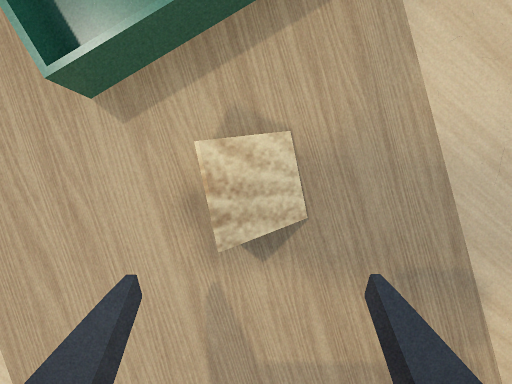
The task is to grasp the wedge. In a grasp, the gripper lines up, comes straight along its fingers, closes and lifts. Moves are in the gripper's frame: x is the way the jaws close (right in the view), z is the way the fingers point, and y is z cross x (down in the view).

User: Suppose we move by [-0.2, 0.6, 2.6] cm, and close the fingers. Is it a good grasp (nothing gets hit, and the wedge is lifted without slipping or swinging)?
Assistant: No.
